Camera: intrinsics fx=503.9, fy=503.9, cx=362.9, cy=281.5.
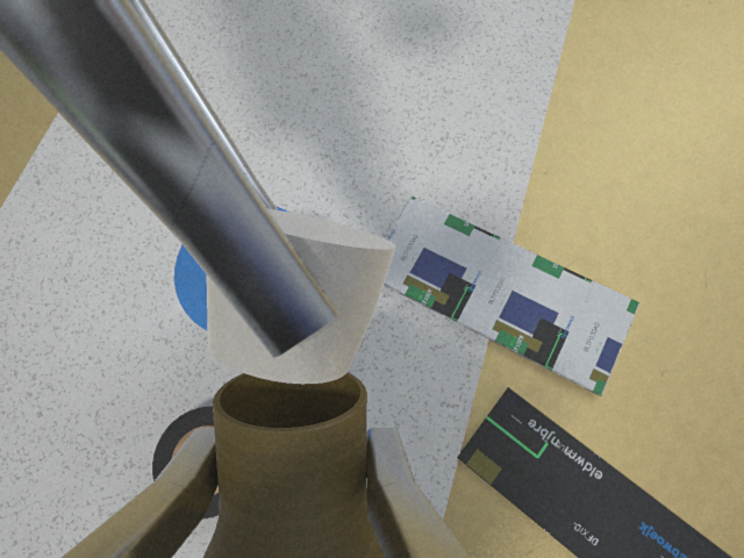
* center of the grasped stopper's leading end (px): (280, 351)
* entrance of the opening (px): (291, 392)
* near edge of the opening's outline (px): (293, 427)
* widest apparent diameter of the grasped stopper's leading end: 143 px
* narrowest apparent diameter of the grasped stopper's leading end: 52 px
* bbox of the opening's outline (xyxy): [219, 364, 360, 427]
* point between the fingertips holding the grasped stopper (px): (295, 294)
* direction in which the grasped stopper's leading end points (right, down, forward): [-0.22, 0.95, 0.20]
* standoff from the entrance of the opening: 15.0 mm
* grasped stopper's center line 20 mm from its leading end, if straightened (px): (276, 237)
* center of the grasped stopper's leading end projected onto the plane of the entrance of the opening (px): (283, 430)
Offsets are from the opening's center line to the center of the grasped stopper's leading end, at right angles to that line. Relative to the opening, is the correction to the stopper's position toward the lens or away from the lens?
Away from the lens
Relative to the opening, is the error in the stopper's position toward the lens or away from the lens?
Toward the lens
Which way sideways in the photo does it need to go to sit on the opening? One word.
right
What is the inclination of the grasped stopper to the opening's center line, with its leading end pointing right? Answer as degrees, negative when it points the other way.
-12.7
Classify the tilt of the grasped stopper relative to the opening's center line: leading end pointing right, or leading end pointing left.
left
